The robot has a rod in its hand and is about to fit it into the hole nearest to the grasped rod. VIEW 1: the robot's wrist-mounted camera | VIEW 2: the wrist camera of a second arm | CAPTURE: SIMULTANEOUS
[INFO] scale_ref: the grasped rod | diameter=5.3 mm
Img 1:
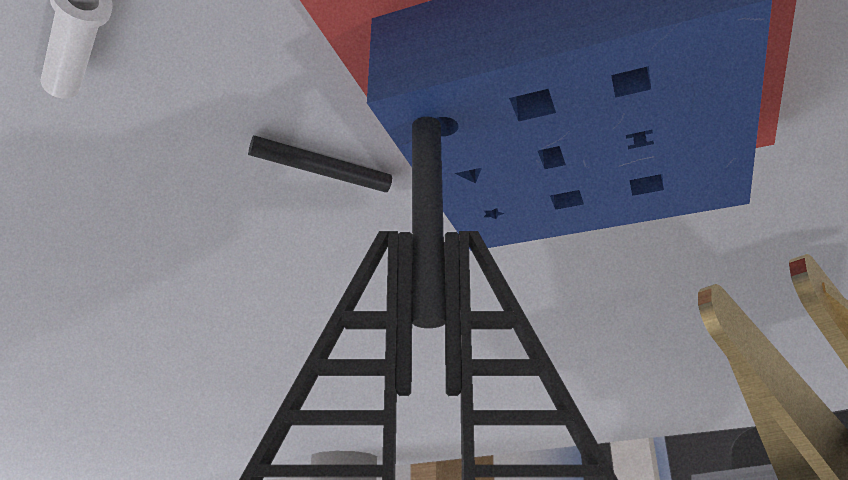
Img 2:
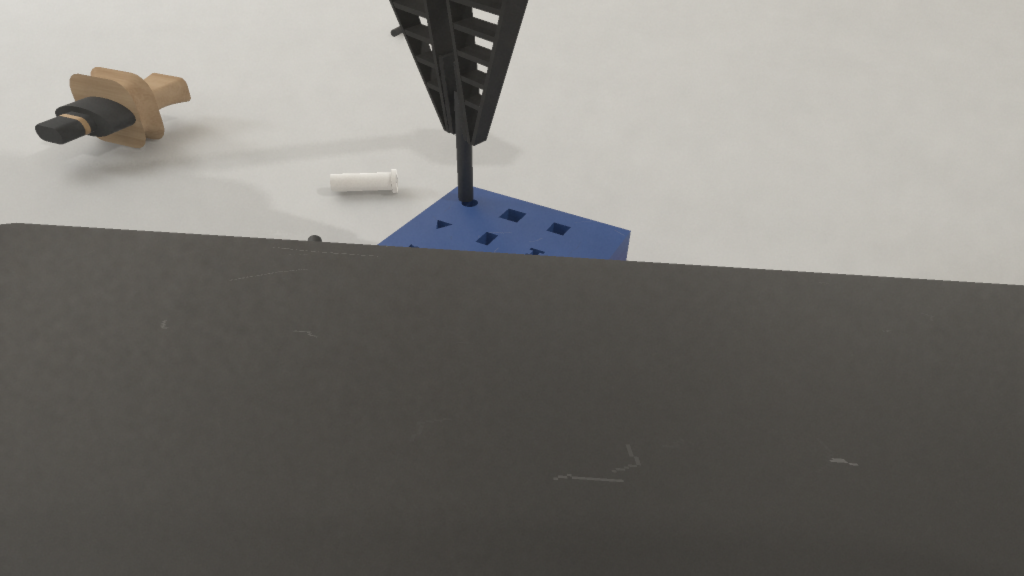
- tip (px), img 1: (426, 125)
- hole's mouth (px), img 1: (443, 126)
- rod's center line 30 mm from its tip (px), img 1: (428, 273)
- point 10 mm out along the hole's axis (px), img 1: (443, 171)
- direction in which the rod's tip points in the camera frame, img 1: [-0.01, -0.89, 0.46]
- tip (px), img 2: (465, 198)
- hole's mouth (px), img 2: (469, 202)
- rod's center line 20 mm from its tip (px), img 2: (464, 145)
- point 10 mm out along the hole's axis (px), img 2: (469, 176)
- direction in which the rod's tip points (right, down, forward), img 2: [-0.02, 0.79, 0.61]
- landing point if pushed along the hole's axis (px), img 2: (465, 198)
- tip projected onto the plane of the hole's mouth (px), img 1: (426, 124)

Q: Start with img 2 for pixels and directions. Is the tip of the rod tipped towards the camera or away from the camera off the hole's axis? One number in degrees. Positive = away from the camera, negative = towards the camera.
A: 1

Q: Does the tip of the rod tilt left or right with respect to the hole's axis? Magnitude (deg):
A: 0 degrees

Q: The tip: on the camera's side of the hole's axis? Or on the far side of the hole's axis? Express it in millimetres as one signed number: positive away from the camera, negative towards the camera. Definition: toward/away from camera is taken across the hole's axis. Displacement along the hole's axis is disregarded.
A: 3

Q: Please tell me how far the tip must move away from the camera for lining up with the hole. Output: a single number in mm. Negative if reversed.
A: -3

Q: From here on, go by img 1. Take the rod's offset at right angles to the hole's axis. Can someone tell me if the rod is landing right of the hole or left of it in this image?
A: It's landing left of it.
